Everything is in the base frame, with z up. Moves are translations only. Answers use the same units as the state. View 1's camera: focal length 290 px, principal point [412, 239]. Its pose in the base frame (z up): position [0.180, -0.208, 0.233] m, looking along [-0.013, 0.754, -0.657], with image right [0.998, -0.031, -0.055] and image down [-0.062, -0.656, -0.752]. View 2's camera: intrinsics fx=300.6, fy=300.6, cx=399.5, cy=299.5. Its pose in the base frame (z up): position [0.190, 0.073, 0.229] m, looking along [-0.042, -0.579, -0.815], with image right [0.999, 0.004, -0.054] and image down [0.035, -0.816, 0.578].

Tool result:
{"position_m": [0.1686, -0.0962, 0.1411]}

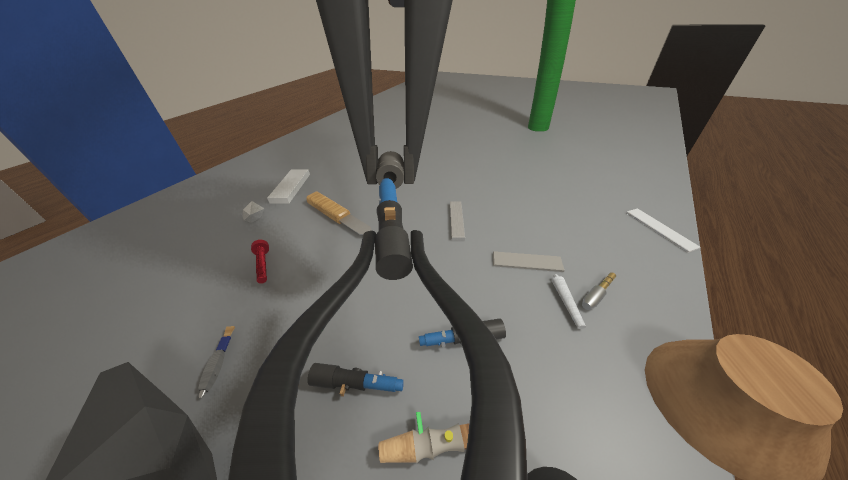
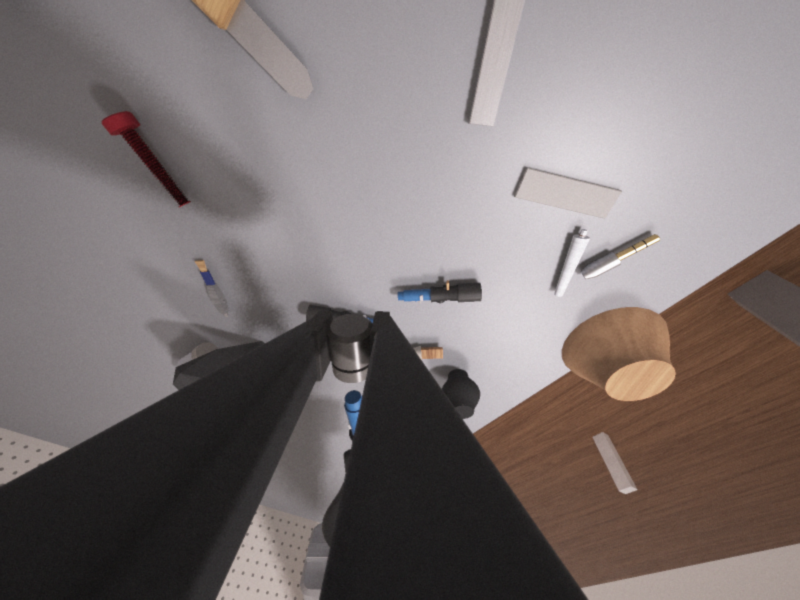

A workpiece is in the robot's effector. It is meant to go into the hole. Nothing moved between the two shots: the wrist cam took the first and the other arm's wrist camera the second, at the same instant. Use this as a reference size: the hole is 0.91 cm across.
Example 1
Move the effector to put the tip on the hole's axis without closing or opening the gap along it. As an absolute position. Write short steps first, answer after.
Now at [0.1686, -0.0962, 0.1411]
Move by [0.0012, -0.0002, -0.0036]
x: 0.1686 + 0.0012 = 0.1698
y: -0.0962 - 0.0002 = -0.0964
z: 0.1411 - 0.0036 = 0.1375
=> [0.1698, -0.0964, 0.1375]
